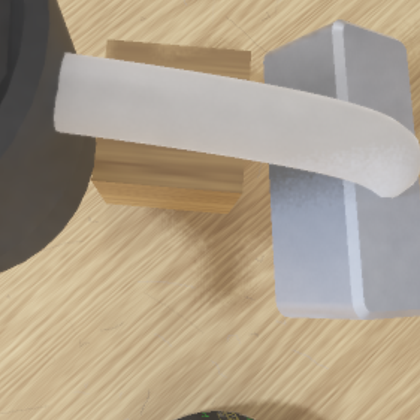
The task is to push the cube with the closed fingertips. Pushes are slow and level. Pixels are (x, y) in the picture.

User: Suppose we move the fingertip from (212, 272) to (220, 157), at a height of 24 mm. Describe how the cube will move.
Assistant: It slides, and turns counterclockwise by about 45° (seen from above).
